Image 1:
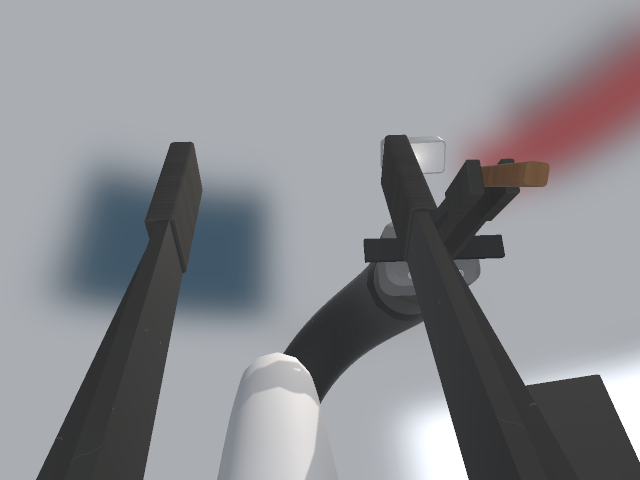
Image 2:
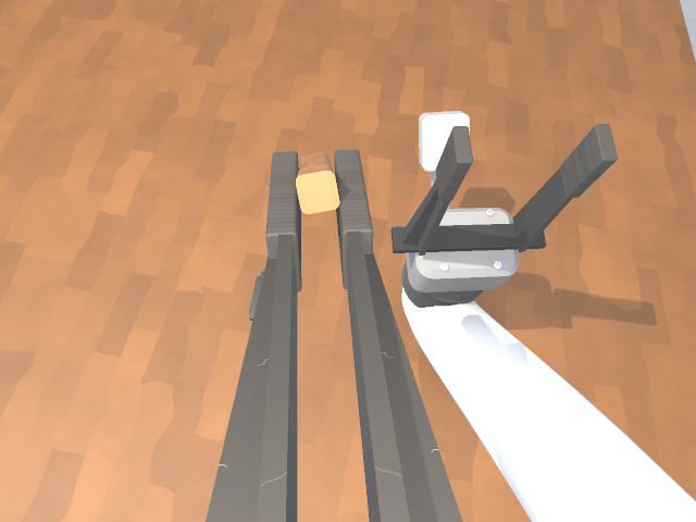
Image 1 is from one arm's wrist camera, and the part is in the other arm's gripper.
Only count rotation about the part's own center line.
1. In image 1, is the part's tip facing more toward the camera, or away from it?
toward
